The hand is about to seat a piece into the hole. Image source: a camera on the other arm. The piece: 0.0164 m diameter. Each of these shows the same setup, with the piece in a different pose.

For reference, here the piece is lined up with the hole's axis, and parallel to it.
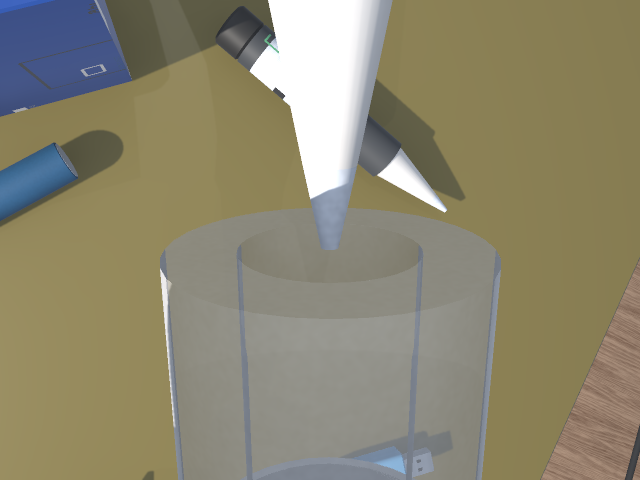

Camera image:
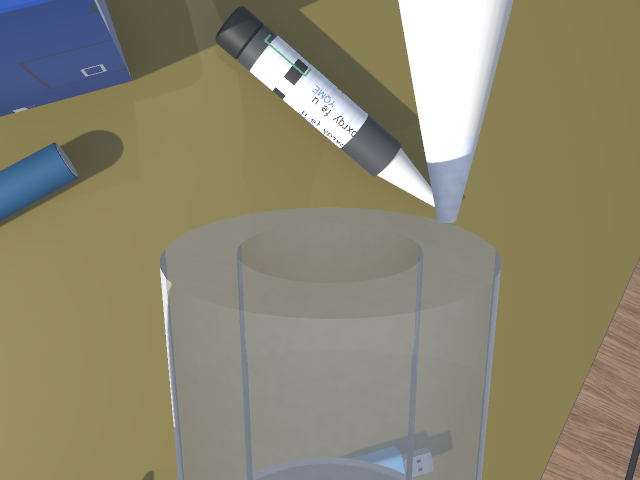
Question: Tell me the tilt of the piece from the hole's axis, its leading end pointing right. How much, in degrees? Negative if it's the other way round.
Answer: 1
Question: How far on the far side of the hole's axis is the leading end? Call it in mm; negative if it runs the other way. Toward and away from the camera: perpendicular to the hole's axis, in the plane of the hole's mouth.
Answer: -0.4
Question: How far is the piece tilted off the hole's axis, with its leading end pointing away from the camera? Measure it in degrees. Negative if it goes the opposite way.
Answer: 0
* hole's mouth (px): (329, 248)
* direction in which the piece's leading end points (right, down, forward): [0.03, 0.95, 0.30]
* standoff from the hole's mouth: 3.2 mm

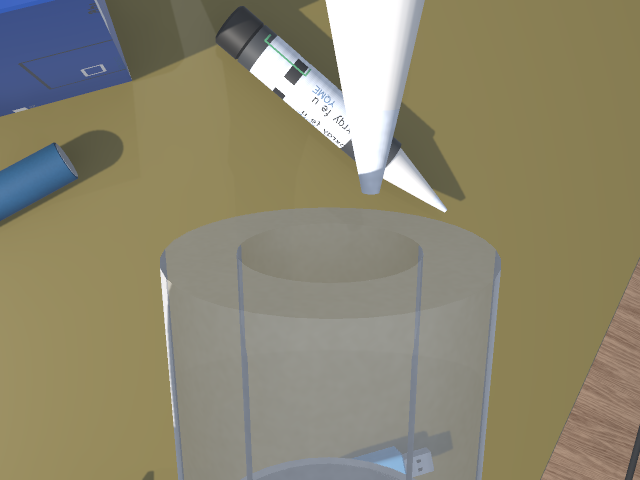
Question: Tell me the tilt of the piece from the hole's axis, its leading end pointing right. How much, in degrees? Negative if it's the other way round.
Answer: 0
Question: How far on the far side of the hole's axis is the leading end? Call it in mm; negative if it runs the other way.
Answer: 2.2
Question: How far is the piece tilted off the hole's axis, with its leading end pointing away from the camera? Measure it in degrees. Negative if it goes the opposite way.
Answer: 0
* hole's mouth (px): (329, 248)
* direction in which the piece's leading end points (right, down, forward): [0.00, 0.95, 0.30]
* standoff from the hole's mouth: 4.9 mm

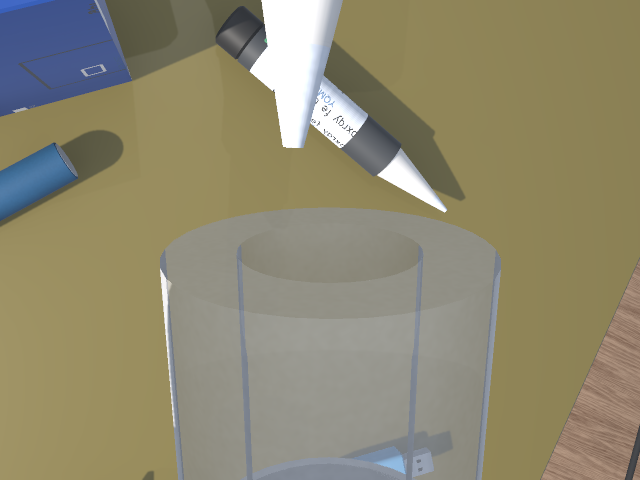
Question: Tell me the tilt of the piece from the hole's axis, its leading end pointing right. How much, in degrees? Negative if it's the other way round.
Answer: -4
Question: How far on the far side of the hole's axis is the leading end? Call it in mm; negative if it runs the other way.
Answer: -5.2
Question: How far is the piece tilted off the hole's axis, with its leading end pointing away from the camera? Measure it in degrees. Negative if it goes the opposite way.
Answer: -7
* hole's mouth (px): (329, 248)
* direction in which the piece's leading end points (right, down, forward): [-0.07, 0.98, 0.18]
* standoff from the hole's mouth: 10.3 mm
